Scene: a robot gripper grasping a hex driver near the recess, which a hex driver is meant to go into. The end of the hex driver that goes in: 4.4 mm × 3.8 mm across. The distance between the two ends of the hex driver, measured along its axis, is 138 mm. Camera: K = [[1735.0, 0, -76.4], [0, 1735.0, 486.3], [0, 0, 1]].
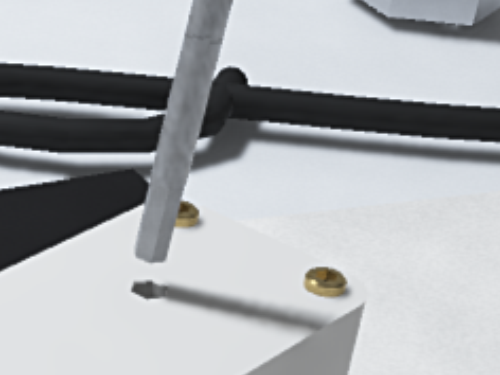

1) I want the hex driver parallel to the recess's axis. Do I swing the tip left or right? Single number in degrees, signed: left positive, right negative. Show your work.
Tip at (149, 256)
20 mm back along its center line: (187, 100)
If it were straight, that would be at (173, 103)
The difference has a component of 14.3 px right
At about 8.76 px/mm, that's 14.3 / 8.76 = 1.6 mm
Its back end leans asin(1.6 / 20) = 5° that way, so its tip points left
=> -5
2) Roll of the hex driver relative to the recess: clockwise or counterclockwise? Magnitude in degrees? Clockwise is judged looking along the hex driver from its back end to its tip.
Unclear from this view: probably between 3° counterclockwise and 31° counterclockwise. A closer look or another angle would help.
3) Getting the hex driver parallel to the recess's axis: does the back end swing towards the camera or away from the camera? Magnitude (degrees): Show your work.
If it were straight, the hex driver would be seen about 62° from end-on
It's seen about 66° from end-on
Its back end leans 66 - 62 = 4° away from the camera, so its tip points towards the camera
=> towards, 4°
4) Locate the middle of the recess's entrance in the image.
(149, 289)
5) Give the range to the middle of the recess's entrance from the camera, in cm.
21.6 cm
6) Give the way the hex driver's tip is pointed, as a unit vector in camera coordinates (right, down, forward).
[-0.15, 0.83, 0.54]
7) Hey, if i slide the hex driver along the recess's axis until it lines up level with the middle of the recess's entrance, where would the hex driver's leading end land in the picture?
(144, 285)
